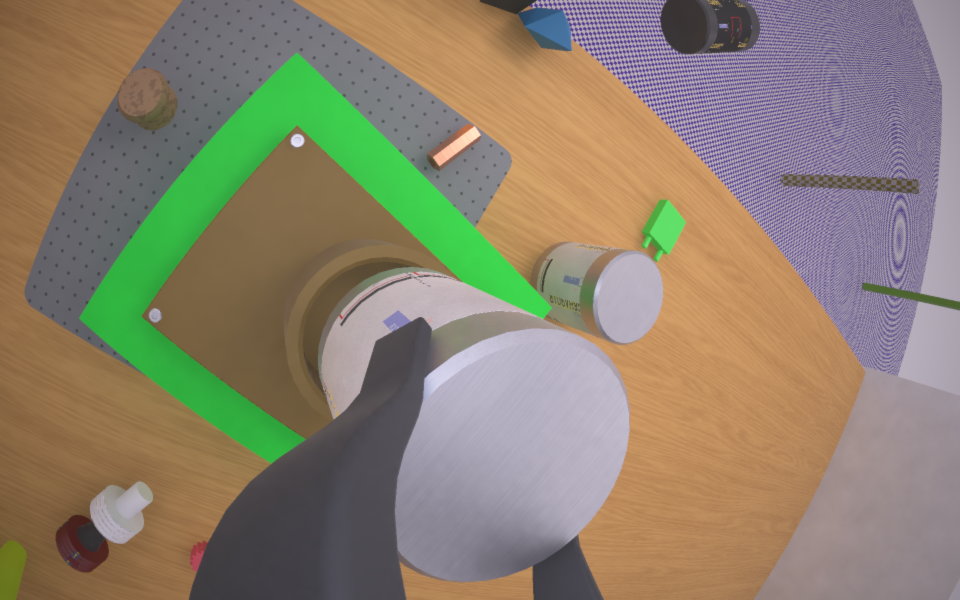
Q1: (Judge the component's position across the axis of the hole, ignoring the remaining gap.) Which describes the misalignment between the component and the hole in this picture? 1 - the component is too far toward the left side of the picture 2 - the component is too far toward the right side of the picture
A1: 2
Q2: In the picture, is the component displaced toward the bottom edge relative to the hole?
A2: No
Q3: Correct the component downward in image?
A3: Yes
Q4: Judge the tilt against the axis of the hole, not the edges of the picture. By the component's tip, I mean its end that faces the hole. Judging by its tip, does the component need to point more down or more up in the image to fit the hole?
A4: down
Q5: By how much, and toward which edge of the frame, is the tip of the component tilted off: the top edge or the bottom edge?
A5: 2° toward the top edge
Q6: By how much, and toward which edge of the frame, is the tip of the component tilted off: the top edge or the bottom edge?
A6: 2° toward the top edge
